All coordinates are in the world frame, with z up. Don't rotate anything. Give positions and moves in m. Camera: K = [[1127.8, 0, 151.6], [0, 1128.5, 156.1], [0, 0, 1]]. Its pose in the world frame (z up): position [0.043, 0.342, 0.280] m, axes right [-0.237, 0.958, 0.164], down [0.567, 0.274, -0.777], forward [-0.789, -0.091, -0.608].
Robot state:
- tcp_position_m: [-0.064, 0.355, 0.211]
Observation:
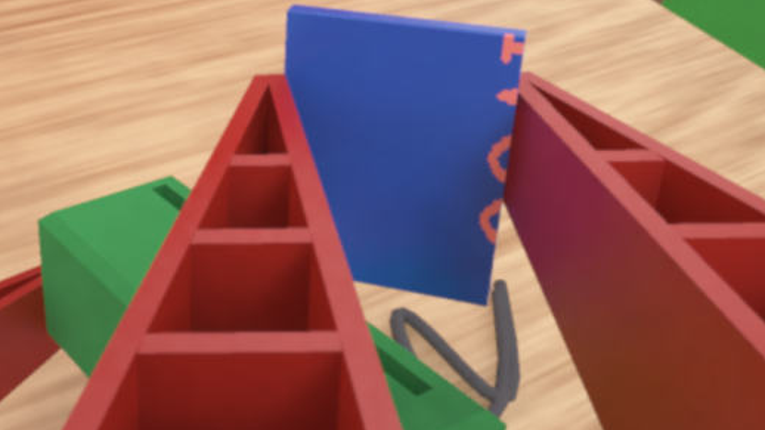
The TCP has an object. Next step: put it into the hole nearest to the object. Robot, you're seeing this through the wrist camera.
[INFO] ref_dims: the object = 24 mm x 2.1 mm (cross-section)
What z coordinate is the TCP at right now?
0.211 m
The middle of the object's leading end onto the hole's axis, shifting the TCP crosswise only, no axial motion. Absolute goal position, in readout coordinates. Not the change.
[-0.064, 0.352, 0.210]
